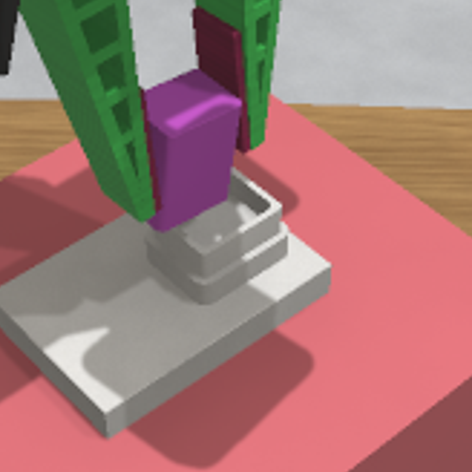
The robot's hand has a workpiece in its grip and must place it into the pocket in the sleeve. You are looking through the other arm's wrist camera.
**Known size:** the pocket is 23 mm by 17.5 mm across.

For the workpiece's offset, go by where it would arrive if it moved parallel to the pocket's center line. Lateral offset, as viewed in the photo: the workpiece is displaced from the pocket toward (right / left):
Left

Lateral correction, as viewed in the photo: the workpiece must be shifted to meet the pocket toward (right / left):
Right

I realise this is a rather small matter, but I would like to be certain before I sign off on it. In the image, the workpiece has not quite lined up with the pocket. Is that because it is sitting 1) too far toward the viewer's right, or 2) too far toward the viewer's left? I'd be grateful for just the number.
2

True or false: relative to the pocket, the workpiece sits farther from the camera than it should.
False

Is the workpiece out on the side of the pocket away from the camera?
No

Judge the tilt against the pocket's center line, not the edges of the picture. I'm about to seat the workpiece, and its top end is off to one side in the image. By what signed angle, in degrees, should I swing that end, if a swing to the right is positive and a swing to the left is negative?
-6°

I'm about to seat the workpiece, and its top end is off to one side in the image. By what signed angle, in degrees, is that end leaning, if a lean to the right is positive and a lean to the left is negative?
6°

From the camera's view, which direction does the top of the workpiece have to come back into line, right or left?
Left
